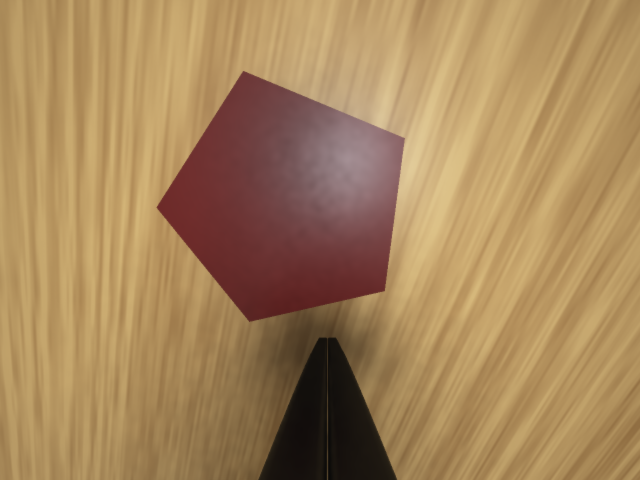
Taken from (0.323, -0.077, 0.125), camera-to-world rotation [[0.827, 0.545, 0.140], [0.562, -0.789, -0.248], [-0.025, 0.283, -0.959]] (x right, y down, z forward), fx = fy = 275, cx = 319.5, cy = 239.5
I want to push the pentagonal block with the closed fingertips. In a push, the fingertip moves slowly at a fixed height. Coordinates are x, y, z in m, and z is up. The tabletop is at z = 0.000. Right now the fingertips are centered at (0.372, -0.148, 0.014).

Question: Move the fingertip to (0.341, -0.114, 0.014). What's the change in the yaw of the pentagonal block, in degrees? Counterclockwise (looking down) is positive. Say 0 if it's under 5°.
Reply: 0
